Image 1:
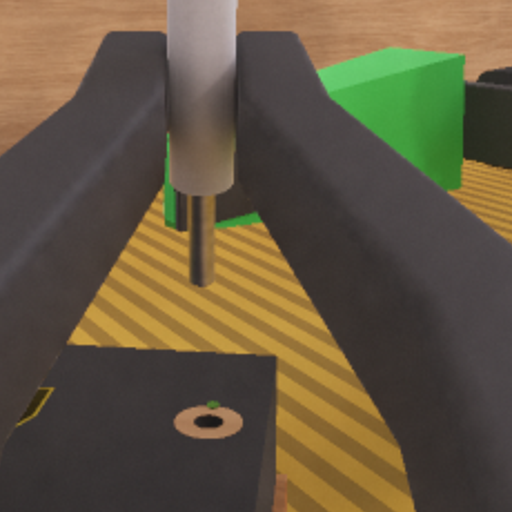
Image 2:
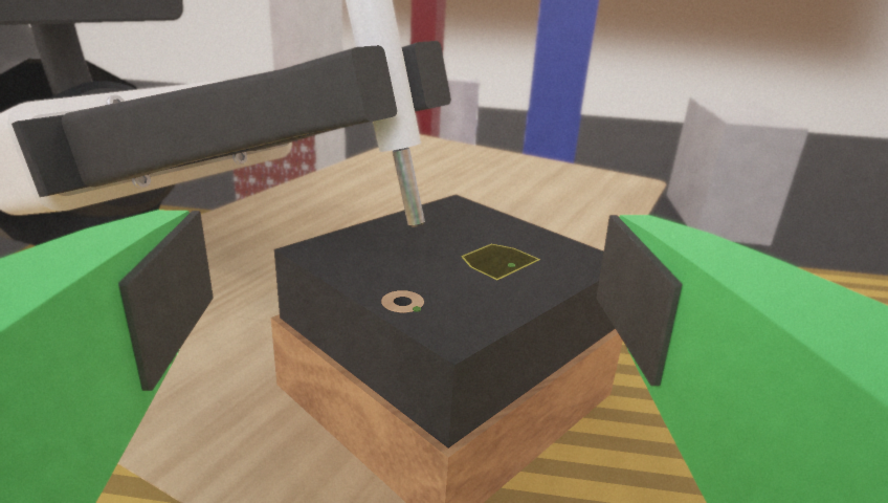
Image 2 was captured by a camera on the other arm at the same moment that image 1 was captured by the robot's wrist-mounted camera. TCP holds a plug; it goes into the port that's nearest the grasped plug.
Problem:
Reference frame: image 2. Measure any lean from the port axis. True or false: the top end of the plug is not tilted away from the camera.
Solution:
False
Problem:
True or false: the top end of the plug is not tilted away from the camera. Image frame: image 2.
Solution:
False
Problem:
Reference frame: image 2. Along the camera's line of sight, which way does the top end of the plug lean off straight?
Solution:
Away from the camera
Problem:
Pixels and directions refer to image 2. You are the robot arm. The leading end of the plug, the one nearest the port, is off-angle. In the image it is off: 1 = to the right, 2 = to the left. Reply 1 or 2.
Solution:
1
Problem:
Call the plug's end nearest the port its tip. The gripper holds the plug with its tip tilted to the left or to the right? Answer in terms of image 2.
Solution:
The tip is tilted to the right.
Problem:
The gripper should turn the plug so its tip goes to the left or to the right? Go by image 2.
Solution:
So the tip goes to the left.
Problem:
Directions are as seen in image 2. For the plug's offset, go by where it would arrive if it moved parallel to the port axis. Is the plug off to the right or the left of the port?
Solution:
It's off to the right.
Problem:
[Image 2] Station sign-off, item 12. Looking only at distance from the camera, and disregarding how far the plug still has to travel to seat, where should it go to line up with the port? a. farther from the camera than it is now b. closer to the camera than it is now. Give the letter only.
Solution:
a
